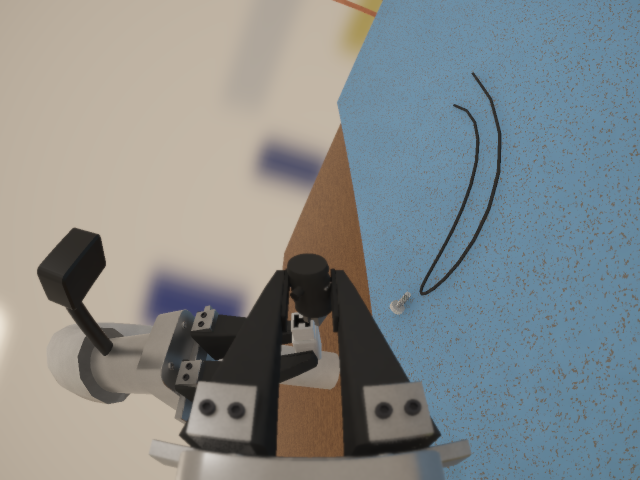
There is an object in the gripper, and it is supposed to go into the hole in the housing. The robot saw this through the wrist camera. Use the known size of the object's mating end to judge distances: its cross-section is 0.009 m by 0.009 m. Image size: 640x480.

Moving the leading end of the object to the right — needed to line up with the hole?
no
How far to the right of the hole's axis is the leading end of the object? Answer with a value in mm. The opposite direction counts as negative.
7.5
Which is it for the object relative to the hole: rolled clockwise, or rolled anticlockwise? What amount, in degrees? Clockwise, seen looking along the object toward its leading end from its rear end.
clockwise, 30.8°
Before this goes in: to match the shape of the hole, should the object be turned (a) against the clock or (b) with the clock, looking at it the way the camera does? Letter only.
a
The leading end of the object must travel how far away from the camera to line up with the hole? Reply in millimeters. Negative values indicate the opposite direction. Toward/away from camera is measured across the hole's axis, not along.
6.7
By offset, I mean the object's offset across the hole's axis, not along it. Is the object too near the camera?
Yes
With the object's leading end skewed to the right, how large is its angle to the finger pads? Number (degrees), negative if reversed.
7.5
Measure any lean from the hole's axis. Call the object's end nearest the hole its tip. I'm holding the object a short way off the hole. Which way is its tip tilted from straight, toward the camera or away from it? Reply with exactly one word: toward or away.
toward
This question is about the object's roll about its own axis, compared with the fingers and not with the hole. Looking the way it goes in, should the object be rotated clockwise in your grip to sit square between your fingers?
No
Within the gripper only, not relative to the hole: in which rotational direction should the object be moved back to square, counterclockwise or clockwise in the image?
Counterclockwise
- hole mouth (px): (302, 320)
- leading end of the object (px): (316, 318)
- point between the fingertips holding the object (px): (310, 276)
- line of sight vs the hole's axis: 39.1°
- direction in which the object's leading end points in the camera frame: [0.13, 0.85, 0.52]
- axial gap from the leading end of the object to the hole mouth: 7.5 mm
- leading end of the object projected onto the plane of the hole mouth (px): (317, 327)
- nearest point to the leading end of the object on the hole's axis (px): (299, 311)
